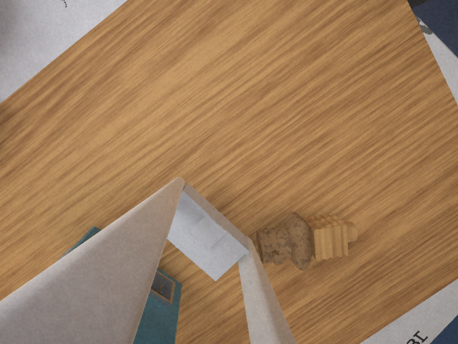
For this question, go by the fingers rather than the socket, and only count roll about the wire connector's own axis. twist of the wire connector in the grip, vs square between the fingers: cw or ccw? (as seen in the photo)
cw

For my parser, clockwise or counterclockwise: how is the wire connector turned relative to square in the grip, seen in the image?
clockwise

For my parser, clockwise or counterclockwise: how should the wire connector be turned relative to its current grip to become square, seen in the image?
counterclockwise

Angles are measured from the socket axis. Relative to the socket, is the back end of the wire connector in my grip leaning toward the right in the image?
Yes

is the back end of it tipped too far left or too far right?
right

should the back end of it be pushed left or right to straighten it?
left

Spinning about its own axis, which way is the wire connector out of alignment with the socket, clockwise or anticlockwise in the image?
It's out clockwise.

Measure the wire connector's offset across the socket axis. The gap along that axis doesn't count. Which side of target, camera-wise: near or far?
Near.

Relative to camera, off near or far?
Near

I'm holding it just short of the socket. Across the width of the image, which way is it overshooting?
To the right.
